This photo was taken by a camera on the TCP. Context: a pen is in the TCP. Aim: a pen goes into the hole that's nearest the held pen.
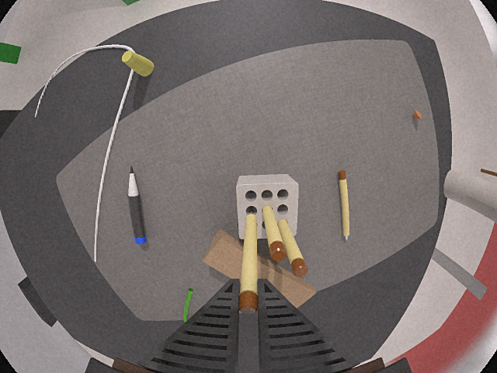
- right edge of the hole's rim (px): (257, 210)
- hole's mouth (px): (251, 211)
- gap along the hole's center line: 0 mm
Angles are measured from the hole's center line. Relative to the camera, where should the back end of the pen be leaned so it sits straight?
Toward the camera
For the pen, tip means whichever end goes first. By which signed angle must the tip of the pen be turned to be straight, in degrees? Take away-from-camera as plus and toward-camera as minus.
+7.9°
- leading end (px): (251, 211)
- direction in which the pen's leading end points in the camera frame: [0.03, -0.37, 0.93]
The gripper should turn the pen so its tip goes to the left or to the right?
So the tip goes to the left.
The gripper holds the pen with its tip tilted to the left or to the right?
The tip is tilted to the right.
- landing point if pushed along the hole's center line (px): (251, 211)
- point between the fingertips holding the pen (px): (248, 282)
